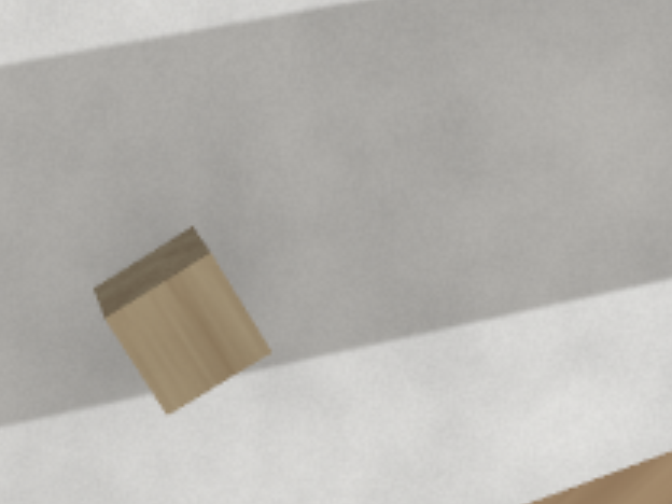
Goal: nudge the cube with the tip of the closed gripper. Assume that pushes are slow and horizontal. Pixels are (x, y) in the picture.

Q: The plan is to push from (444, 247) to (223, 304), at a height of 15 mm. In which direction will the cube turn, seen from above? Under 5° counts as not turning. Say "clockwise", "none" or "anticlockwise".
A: none
